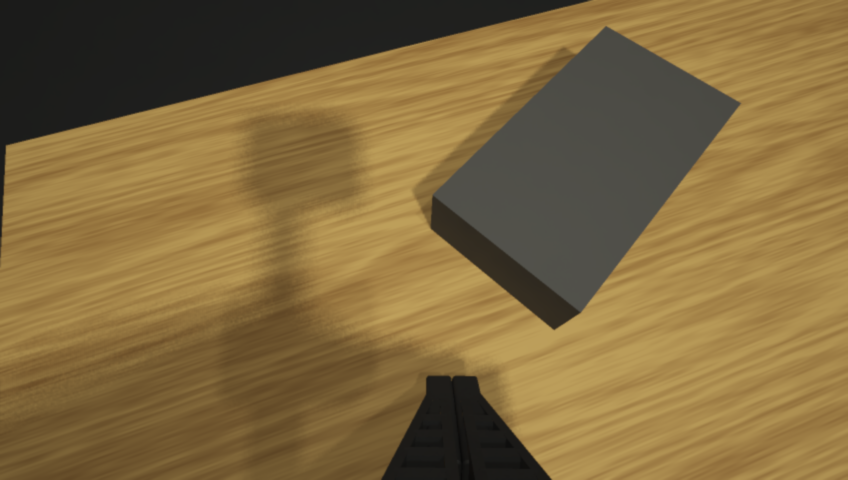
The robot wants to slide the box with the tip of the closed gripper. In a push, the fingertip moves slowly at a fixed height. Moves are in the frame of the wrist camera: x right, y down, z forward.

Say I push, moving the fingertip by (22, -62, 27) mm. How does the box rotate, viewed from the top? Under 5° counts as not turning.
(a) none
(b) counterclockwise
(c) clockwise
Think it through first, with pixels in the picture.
The push goes from (451, 388) to (504, 200).
In the picture, it goes mostly up.
The center of mass is at (581, 167). Projected to the push's height, it's at (576, 175).
The push's line passes left of the center of mass.
Pushing up, left of the center of mass, turns it clockwise.
Answer: c
